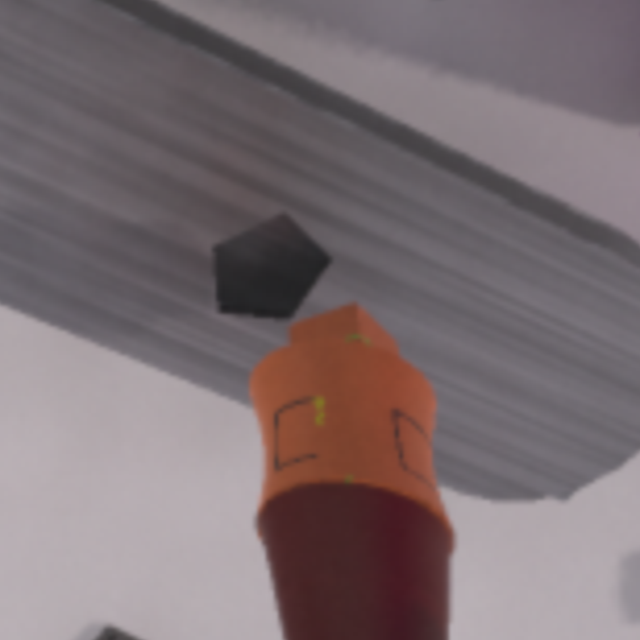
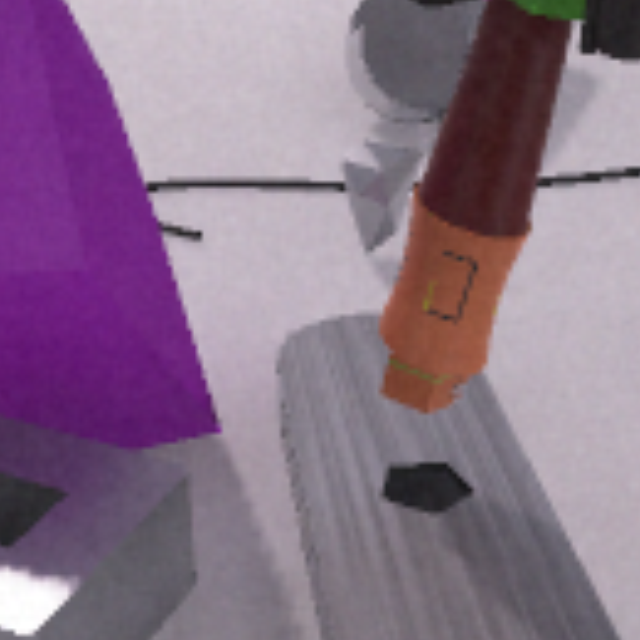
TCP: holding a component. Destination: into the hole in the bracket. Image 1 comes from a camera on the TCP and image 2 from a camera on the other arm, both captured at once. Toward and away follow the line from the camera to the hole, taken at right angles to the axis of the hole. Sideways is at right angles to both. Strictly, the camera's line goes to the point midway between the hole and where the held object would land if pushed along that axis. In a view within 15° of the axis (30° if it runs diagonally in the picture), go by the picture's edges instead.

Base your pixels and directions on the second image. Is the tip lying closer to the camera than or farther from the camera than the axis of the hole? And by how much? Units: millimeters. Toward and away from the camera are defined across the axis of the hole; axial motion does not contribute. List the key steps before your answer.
The second image: tip at [416, 392], hole at [425, 486]
The first image: tip at [337, 343], hole at [267, 271]
Let g be the gap along the axis, d the offset away from the second image's camera, and s the offset to the right in the second image
s ≈ -2.2 mm
In the second image it looks 12.9 mm out along the axis: 0.82 g + 0.57 d = 12.9
In the first image it looks 4.8 mm across the axis (right is positive): 0.49 d - 0.87 s = 4.8
Solving: g = 11.6 mm, d = 5.9 mm
Answer: 5.9 mm farther
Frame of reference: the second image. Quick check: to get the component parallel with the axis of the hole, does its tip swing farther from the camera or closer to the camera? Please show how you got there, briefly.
If it were straight, the component would be seen about 60° from end-on
It's seen about 64° from end-on
Its rear end leans 64 - 60 = 4° farther from the camera, so its tip points closer to the camera
Answer: Farther
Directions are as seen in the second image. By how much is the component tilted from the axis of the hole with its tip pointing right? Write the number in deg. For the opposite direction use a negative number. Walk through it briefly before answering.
Tip at [416, 392]
30 mm back along its center line: [479, 181]
If it were straight, that would be at [432, 180]
The difference has a component of 47.2 px right
At about 8.29 px/mm, that's 47.2 / 8.29 = 5.7 mm
Its rear end leans asin(5.7 / 30) = 11° that way, so its tip points left
Answer: -11
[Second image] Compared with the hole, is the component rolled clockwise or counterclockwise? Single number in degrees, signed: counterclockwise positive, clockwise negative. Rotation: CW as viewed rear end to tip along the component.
0
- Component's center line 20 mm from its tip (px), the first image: [350, 483]
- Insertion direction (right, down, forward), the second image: [0.06, 0.79, 0.61]
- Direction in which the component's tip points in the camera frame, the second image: [-0.14, 0.79, 0.59]
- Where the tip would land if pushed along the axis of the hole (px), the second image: [411, 462]
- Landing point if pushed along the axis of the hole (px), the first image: [318, 286]
